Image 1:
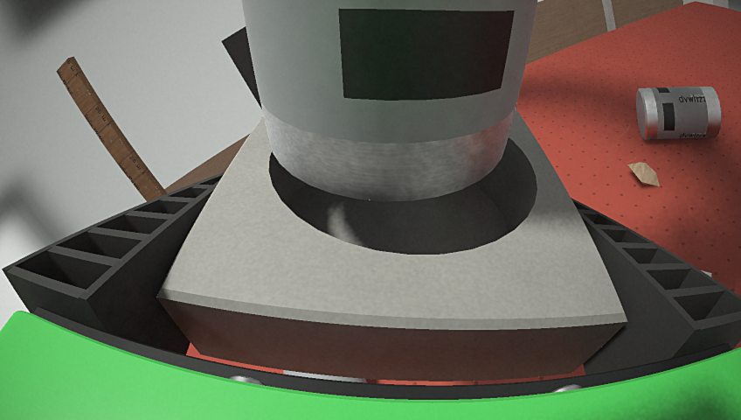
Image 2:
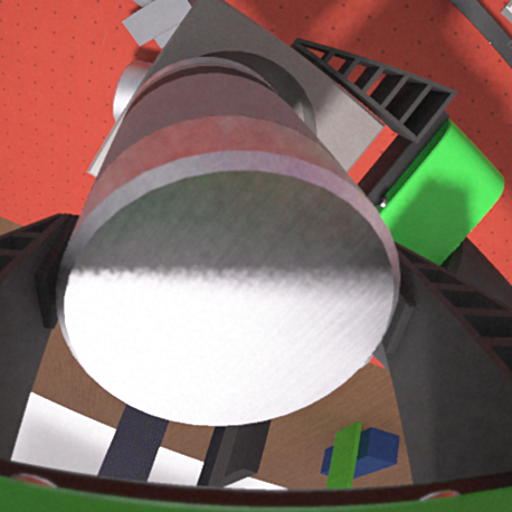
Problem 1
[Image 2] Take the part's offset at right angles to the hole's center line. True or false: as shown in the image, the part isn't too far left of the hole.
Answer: False
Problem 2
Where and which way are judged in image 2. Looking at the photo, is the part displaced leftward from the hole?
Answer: Yes
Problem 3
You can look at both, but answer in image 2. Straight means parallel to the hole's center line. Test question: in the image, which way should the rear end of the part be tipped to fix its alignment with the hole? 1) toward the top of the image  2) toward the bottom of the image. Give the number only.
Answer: 1
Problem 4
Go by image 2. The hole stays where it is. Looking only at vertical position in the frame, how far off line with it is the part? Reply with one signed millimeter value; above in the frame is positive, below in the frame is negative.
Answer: +0.7 mm
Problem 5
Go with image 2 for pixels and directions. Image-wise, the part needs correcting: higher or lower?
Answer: Lower
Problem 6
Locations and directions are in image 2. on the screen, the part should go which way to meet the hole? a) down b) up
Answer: a
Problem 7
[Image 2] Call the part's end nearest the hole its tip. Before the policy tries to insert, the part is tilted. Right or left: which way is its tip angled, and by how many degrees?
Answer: Left, 2 degrees
